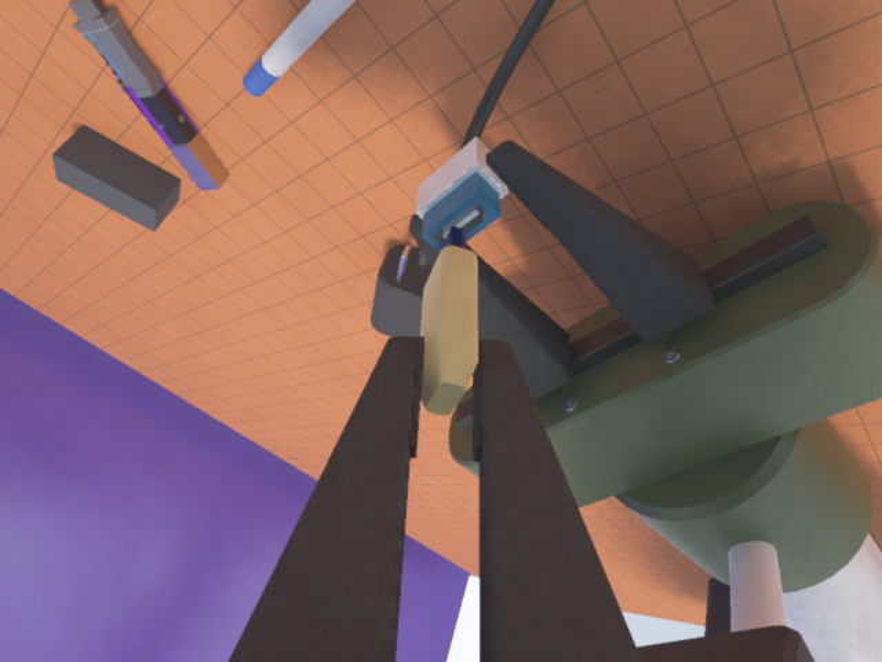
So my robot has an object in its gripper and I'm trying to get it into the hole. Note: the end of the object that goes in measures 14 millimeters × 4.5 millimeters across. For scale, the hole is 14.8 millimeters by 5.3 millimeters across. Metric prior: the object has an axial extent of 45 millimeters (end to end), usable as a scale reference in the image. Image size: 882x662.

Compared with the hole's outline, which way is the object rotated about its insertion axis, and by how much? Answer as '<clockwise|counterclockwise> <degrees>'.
counterclockwise 27
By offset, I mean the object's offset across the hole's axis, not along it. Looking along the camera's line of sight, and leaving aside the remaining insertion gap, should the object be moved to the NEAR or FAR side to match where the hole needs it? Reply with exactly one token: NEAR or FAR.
NEAR
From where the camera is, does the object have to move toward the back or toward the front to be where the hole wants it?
front
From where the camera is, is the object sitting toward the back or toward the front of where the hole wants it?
back
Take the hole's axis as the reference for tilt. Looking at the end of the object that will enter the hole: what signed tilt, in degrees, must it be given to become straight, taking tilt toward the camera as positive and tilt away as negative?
-3°
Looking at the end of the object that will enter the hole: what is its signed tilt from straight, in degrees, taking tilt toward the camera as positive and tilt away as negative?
3°
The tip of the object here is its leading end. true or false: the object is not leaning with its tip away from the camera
true
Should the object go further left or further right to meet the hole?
right
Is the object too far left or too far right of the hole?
left
